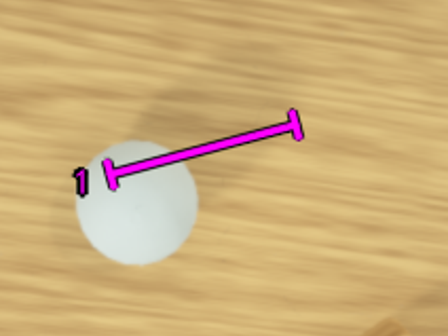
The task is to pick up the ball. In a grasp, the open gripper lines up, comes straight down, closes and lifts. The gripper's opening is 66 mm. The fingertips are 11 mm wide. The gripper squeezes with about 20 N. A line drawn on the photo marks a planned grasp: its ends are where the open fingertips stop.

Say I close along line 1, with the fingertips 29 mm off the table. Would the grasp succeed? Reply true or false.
false
